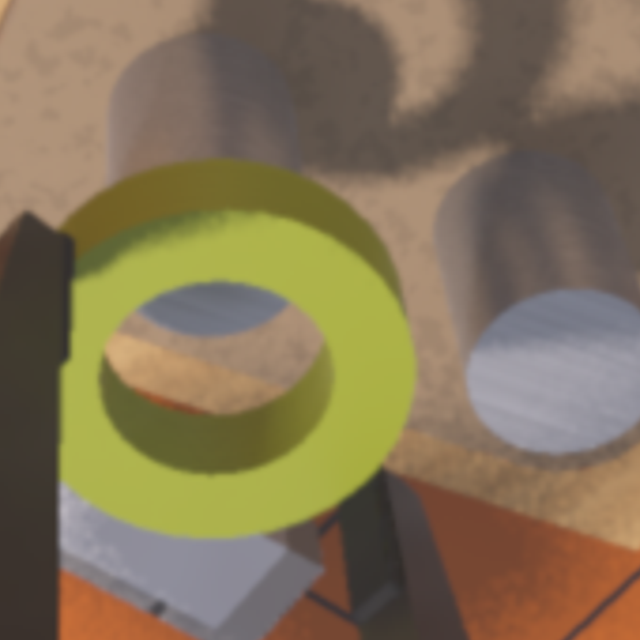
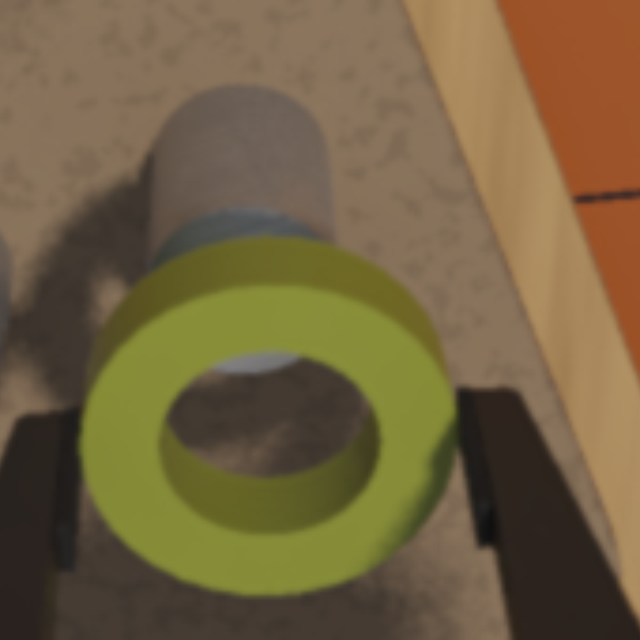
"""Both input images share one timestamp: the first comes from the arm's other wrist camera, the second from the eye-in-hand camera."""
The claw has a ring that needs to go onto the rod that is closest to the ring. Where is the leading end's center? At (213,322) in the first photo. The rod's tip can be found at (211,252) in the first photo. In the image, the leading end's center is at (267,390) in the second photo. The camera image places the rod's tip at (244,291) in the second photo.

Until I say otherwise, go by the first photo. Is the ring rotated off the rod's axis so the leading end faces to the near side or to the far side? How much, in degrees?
0°
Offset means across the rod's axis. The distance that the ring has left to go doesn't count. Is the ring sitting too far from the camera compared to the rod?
No
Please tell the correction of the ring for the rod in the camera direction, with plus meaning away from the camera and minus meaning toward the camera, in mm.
+2.2 mm
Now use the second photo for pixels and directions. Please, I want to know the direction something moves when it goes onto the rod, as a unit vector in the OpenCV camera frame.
[-0.02, -0.43, 0.90]
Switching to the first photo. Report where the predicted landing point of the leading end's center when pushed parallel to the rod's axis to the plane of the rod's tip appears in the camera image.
(206,231)
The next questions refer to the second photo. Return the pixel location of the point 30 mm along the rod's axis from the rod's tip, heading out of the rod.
(249,501)
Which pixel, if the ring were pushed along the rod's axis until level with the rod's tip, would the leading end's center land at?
(263,302)
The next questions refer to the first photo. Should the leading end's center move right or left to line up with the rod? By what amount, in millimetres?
Right, 0.3 mm
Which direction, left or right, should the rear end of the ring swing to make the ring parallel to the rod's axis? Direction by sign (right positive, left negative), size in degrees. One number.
+1
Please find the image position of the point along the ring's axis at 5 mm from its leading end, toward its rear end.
(215,358)
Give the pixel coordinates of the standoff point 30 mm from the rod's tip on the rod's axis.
(228,474)
